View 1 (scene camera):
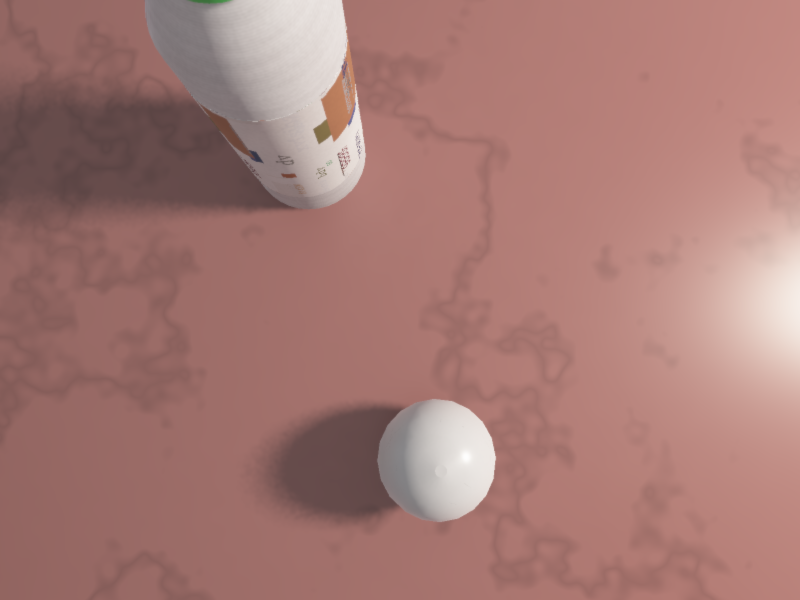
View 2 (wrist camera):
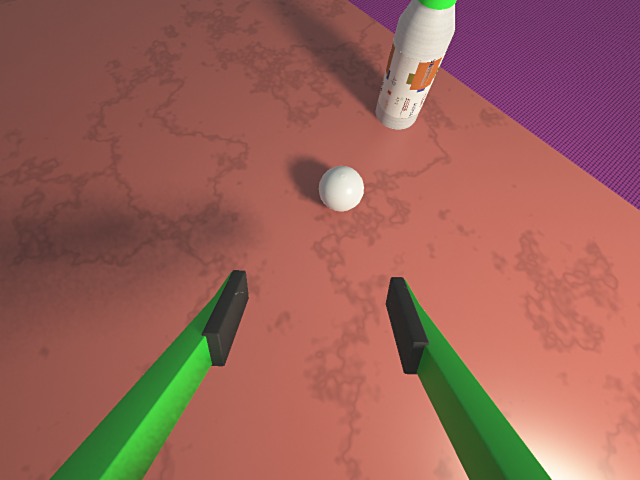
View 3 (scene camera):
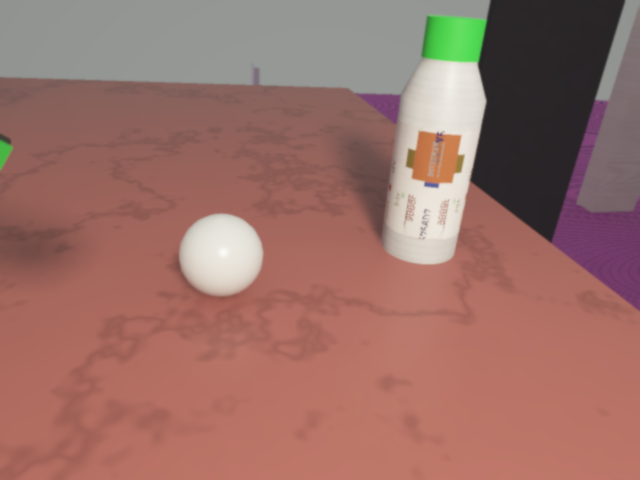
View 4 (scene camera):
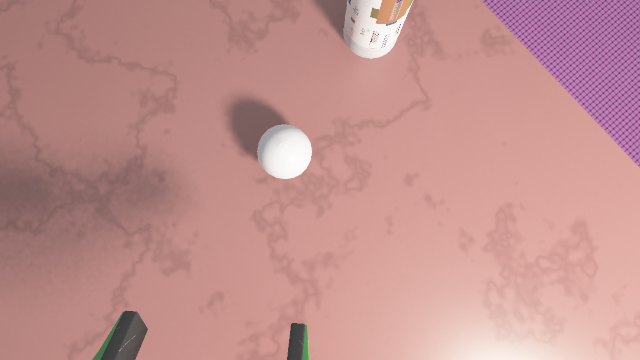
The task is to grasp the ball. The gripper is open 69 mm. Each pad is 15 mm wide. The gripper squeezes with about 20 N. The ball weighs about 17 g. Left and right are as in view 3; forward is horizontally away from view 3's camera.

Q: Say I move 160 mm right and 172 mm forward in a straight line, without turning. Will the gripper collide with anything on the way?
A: Yes
